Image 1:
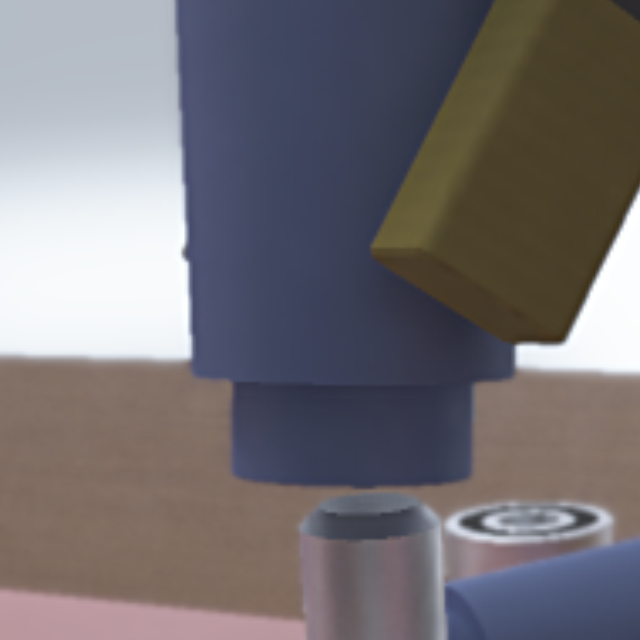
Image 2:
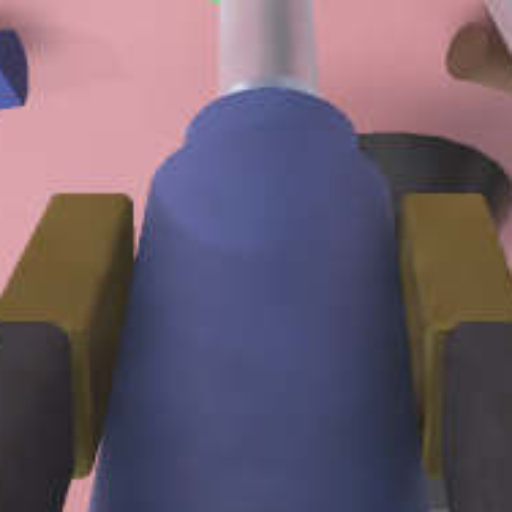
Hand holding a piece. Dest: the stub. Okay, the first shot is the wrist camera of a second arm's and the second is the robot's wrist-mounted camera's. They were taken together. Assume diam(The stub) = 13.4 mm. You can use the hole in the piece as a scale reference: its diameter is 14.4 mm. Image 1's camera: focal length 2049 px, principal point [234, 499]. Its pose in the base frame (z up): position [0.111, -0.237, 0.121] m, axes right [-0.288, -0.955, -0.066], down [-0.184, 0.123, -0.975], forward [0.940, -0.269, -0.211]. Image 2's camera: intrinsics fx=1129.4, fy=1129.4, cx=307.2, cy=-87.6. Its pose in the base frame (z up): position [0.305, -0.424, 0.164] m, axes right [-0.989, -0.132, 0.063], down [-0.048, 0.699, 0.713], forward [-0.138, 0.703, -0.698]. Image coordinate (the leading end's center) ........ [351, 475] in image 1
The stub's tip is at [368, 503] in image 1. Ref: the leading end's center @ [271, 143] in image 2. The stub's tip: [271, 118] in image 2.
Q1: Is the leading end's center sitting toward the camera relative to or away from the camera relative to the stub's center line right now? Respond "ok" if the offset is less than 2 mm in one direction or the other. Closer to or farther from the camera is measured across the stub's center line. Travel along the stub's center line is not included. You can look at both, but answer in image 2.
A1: ok

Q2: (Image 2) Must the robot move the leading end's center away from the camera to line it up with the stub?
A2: No

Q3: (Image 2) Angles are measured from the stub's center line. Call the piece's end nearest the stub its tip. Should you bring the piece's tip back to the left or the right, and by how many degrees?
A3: The left, 4°

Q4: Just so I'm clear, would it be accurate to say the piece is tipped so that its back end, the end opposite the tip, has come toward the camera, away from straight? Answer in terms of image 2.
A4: Yes

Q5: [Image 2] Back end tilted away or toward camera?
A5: toward

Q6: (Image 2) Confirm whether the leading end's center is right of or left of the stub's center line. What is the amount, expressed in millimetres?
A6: 0.1 mm left

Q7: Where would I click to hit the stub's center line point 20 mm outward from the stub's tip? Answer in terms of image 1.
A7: [357, 291]

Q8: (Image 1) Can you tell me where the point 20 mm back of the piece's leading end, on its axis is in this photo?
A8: [353, 261]

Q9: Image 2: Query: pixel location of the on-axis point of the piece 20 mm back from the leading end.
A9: [267, 280]

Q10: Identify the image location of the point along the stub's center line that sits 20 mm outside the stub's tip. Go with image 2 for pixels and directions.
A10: [278, 260]

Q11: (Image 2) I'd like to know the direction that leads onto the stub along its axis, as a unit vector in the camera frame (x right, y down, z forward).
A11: [-0.06, -0.71, 0.70]

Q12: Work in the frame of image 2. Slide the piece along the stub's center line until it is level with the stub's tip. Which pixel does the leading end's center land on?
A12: [270, 125]

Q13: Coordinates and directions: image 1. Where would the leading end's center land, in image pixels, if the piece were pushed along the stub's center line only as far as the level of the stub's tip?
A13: [353, 505]
